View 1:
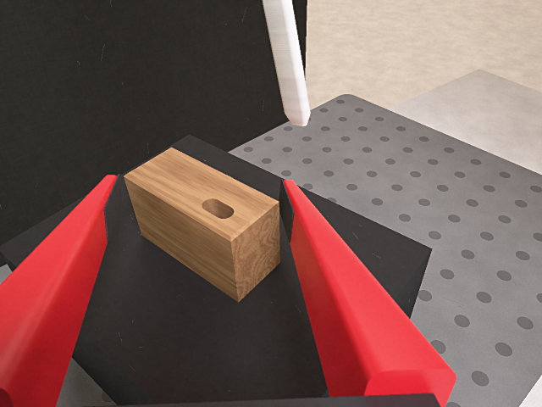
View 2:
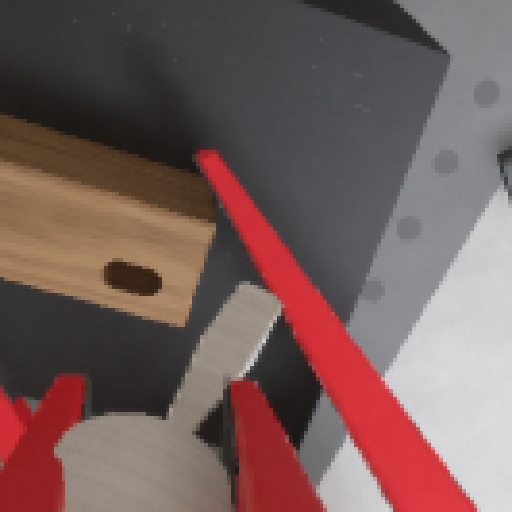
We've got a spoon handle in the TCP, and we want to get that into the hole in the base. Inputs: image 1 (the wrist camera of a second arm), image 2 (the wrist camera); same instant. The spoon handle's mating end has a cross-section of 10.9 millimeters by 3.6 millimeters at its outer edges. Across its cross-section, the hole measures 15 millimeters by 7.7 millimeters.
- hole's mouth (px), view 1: [217, 208]
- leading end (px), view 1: [299, 124]
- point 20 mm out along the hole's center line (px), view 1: [211, 168]
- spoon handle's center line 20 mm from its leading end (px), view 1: [288, 64]
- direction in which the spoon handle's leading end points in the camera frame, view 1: [0.22, 0.84, 0.50]
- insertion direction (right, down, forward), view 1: [0.04, 0.74, 0.67]
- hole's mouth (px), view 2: [131, 278]
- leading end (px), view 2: [262, 293]
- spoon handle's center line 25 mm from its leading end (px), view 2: [240, 328]
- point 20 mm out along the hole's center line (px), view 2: [129, 310]
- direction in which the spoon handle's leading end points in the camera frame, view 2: [0.13, -0.41, 0.90]
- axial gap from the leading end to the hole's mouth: 38.0 mm
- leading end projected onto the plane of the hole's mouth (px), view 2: [252, 235]
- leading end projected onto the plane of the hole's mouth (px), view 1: [297, 208]

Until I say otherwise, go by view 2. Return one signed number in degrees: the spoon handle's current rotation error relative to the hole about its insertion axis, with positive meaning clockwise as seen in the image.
7

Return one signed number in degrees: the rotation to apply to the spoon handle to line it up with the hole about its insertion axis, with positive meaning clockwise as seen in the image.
-7

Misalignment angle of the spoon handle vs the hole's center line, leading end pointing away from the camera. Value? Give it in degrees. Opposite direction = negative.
6

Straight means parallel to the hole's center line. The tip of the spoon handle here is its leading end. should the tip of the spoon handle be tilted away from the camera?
no

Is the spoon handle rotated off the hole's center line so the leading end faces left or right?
right

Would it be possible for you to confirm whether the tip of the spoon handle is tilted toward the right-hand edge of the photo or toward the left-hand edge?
It is tilted toward the right-hand edge.

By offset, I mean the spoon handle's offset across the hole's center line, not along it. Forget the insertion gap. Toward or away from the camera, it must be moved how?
Away from the camera

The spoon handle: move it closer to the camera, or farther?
Farther

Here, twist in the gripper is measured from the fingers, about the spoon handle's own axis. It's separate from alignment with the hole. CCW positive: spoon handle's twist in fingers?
-22°

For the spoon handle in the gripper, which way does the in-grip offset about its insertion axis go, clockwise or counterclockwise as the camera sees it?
clockwise
